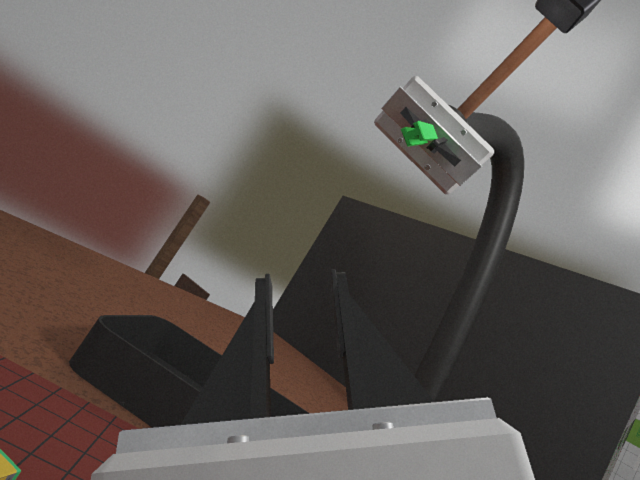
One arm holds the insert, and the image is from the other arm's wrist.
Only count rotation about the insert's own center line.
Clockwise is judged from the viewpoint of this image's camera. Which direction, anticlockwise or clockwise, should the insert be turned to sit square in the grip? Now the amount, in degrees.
anticlockwise, 23 degrees
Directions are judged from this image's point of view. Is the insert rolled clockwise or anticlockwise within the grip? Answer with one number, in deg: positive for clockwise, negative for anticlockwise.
23
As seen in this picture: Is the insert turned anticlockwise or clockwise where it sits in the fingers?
clockwise
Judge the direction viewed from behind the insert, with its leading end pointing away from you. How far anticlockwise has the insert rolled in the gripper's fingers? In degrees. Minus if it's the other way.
23
